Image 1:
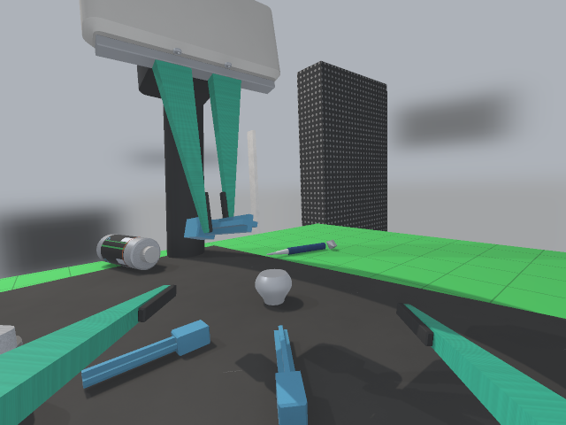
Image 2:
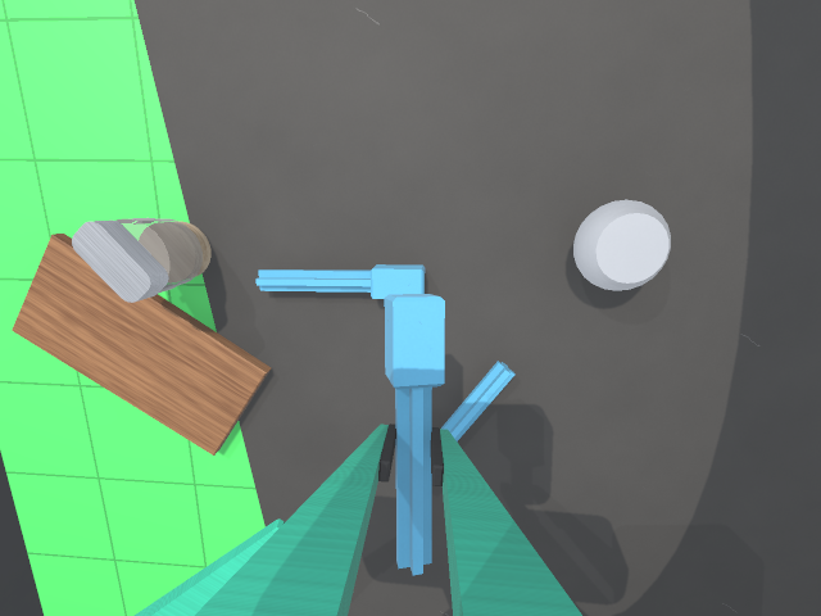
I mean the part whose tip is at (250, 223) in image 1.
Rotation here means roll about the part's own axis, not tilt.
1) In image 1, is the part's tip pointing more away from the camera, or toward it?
Toward
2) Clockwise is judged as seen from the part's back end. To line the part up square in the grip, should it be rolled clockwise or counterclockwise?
Clockwise
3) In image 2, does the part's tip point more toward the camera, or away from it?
Away
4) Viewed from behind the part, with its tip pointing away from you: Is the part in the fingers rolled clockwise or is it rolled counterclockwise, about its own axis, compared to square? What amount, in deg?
15° counterclockwise
